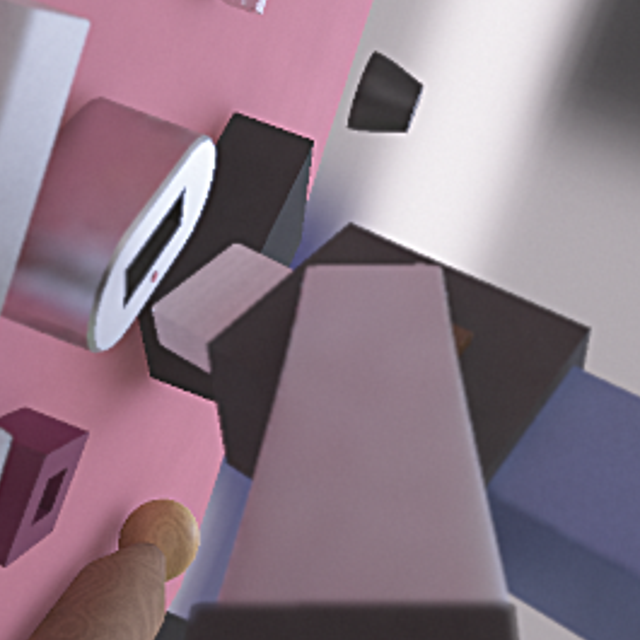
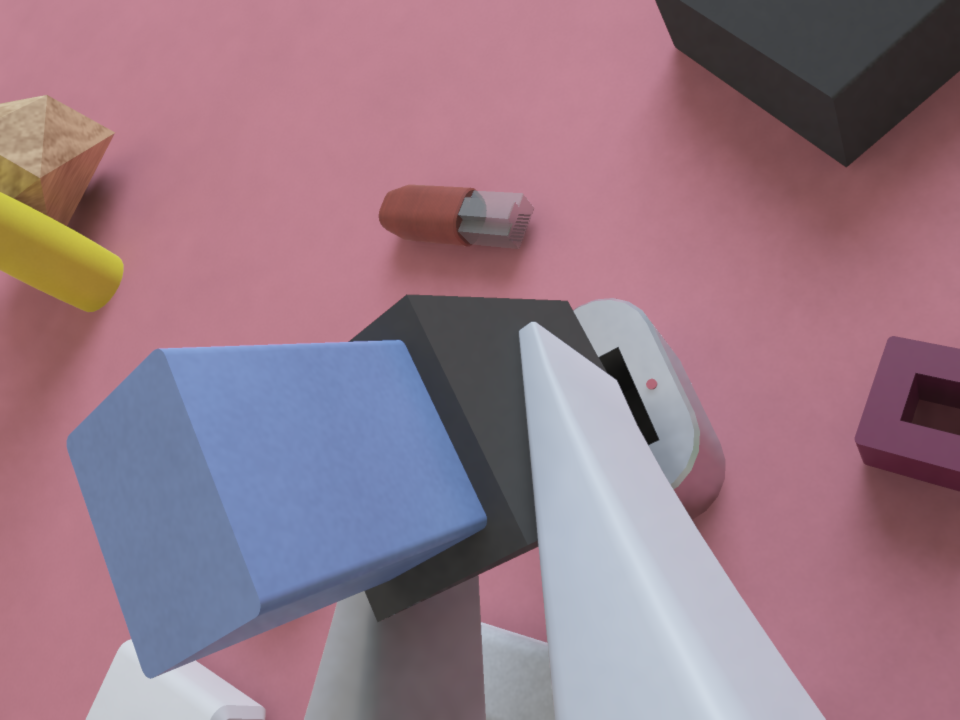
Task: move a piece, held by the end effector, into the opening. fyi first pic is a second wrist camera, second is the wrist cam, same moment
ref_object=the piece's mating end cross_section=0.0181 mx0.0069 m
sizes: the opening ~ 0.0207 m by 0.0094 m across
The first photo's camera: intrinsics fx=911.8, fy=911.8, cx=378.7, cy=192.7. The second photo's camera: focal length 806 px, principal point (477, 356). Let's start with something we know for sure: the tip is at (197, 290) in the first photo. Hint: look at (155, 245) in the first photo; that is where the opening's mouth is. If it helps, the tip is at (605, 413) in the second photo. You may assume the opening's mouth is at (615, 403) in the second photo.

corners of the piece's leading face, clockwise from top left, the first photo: (151, 306), (233, 244), (237, 275), (158, 339)
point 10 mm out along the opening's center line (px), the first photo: (214, 267)
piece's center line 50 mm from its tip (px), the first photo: (481, 443)
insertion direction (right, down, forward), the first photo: [-0.94, -0.34, 0.07]
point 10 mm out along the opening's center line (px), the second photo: (595, 384)
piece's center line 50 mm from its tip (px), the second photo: (426, 454)
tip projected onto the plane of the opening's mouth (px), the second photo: (624, 430)
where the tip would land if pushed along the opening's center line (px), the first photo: (138, 268)
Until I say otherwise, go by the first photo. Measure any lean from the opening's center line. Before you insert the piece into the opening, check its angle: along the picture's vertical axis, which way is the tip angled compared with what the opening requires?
Up
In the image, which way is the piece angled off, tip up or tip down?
Tip up
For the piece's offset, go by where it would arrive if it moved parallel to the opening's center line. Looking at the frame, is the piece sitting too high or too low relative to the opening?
Too low
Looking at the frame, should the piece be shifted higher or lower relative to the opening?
Higher
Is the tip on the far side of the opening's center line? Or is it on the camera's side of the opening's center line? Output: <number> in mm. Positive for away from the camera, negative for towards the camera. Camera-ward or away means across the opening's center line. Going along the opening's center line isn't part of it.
-4.0
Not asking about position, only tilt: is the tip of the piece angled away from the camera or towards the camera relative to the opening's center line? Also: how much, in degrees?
away, 24°
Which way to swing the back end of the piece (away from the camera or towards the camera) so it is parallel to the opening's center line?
away
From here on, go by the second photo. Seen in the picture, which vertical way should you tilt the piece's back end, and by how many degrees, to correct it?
Up, 23°
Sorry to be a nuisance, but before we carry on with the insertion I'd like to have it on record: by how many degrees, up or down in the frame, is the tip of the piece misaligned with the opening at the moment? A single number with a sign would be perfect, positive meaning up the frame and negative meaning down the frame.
+23°
